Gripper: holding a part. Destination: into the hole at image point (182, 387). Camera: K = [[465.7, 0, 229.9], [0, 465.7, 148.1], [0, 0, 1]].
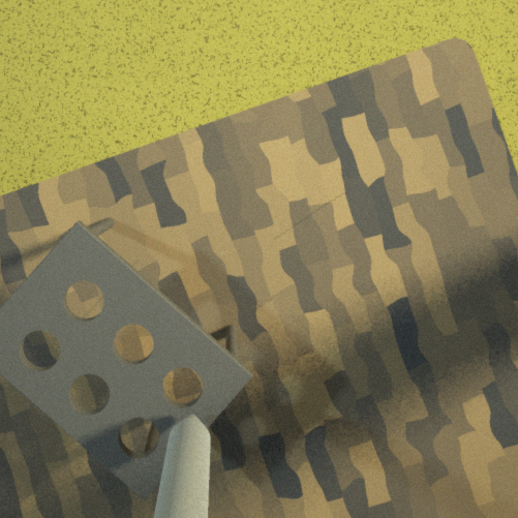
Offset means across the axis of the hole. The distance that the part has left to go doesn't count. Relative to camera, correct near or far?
Near
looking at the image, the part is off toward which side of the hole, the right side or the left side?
the right side
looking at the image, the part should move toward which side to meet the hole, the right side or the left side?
the left side
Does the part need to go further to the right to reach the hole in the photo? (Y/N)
N
